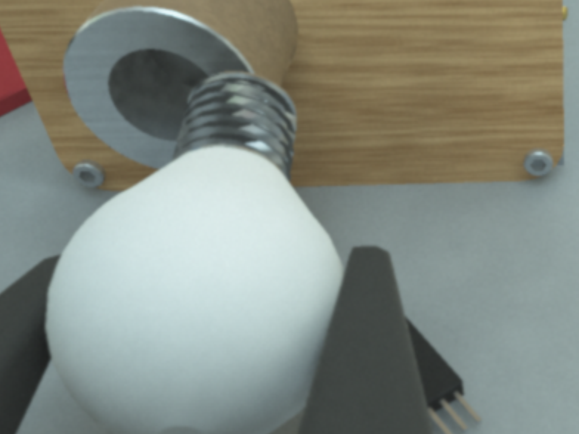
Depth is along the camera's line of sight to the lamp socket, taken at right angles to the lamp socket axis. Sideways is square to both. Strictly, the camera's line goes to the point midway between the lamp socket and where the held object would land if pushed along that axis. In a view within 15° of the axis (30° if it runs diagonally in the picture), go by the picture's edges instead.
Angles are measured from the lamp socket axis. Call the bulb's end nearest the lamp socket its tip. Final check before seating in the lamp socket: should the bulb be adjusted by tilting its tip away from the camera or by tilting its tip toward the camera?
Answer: It should be adjusted by tilting its tip 6° away from the camera.
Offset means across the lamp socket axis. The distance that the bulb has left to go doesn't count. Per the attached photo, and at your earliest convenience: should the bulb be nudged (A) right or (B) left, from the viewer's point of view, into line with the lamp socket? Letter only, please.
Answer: B
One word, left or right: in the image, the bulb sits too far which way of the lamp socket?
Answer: right
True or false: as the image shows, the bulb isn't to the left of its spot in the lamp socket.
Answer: True
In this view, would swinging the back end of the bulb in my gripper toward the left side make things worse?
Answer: No
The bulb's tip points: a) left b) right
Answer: a
